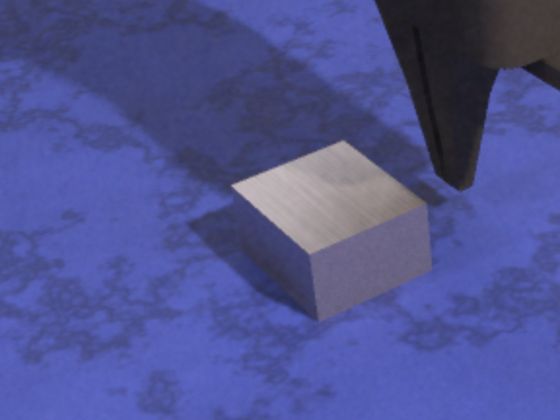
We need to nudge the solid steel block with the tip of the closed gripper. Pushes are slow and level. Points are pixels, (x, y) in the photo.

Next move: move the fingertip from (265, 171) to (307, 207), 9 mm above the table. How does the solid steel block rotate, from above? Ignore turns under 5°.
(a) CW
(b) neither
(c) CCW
b
